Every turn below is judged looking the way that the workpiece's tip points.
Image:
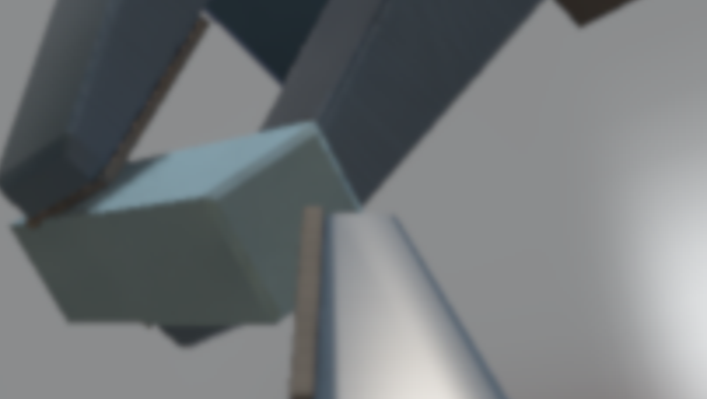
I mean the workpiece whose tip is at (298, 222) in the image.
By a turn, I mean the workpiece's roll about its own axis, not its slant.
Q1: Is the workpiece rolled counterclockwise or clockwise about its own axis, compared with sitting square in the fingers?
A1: counterclockwise
